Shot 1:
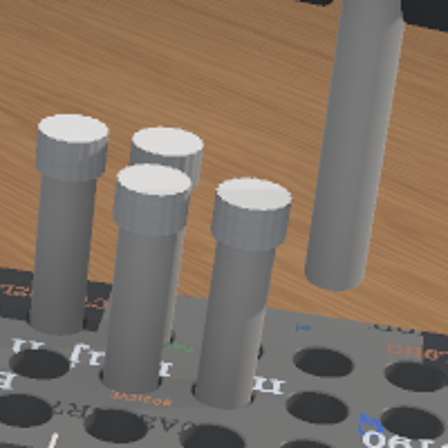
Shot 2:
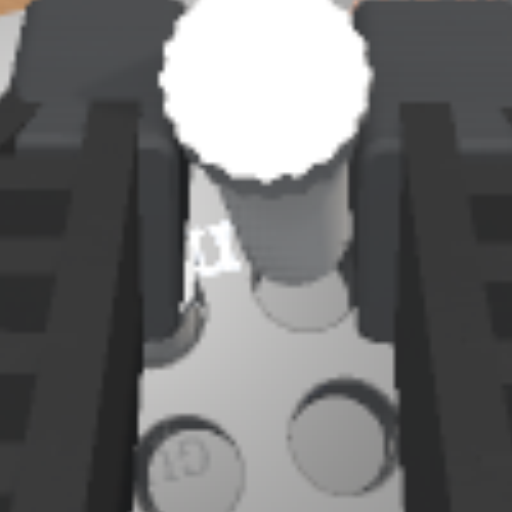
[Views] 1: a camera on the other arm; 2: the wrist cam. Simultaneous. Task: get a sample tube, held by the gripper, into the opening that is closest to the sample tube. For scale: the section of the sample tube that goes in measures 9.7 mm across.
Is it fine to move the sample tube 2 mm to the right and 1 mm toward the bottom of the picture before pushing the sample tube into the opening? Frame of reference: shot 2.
No. Swing the sample tube's tail end 2° to the right, pivoting on its tip. Then make that move, and push it straight in.
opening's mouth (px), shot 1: [317, 406]
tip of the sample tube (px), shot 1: [333, 278]
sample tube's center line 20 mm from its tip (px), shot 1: [350, 163]
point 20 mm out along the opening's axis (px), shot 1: [337, 303]
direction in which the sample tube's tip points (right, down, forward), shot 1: [-0.02, 0.81, 0.58]
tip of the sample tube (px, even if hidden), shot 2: [293, 233]
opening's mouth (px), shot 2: [306, 274]
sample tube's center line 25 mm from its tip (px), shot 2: [285, 189]
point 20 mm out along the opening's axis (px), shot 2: [311, 250]
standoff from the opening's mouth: 24 mm
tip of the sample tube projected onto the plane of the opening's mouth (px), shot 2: [290, 264]
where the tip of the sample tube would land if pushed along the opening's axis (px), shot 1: [309, 401]
